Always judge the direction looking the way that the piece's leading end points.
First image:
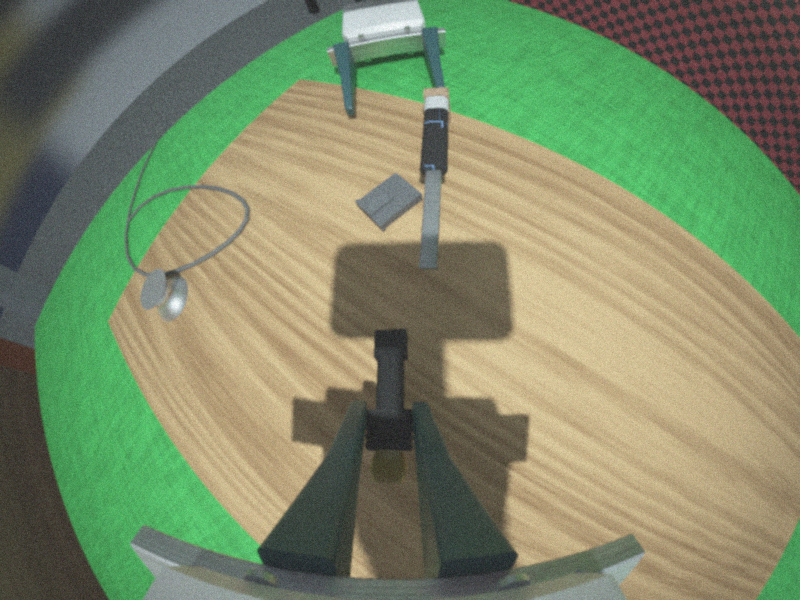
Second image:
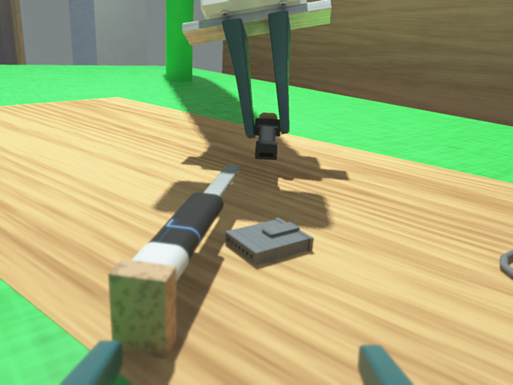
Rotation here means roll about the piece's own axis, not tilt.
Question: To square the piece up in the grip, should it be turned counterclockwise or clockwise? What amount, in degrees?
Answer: Clockwise, 11°

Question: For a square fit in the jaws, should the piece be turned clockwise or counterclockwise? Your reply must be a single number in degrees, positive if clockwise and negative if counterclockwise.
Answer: 11
